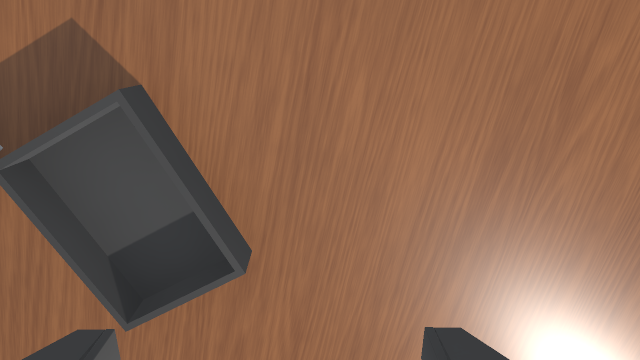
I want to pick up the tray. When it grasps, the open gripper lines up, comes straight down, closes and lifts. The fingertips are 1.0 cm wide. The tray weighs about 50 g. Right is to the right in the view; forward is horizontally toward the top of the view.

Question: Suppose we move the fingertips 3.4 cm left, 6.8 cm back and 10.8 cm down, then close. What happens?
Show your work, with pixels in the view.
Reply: Open fingertips: (165, 305) and (303, 305)
Their height above the table: 1.3 cm
Way in: a finger hits the tray at (154, 318).
Answer: A finger hits the tray on the way in.

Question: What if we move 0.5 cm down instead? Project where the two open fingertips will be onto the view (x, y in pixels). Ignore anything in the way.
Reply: (128, 329) and (417, 328)

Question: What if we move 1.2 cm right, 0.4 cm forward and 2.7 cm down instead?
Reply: (193, 274) and (438, 274)

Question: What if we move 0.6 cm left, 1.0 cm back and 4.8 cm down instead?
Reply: (164, 276) and (370, 276)
